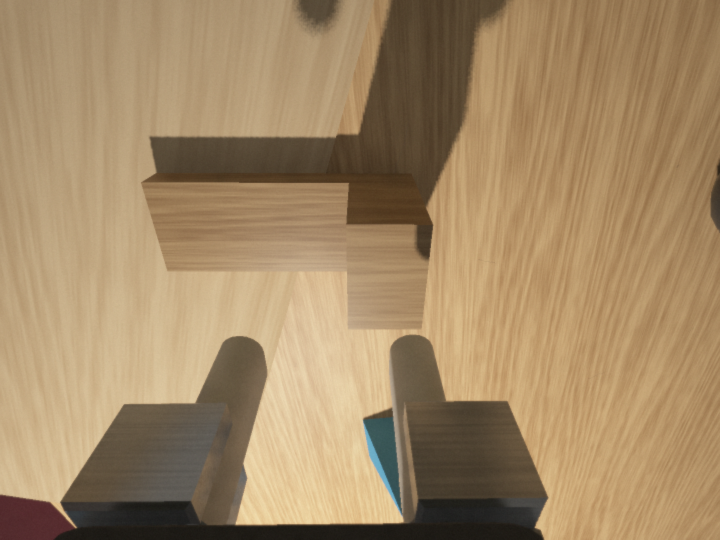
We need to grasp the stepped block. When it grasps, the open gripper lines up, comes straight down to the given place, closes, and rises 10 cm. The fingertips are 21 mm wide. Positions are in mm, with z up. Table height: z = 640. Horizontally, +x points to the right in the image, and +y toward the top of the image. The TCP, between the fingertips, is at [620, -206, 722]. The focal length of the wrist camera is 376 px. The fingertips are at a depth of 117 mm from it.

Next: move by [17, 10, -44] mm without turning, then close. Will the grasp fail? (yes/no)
no

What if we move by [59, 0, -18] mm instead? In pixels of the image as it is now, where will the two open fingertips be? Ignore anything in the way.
[444, 320] and [552, 319]

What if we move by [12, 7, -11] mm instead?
[307, 318] and [423, 317]

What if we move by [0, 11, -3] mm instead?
[264, 324] and [389, 323]

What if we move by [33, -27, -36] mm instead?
[368, 344] and [456, 343]

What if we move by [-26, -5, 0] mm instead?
[187, 371] and [306, 370]

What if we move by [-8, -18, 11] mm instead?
[241, 427] and [364, 426]

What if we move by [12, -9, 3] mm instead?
[307, 386] and [426, 385]
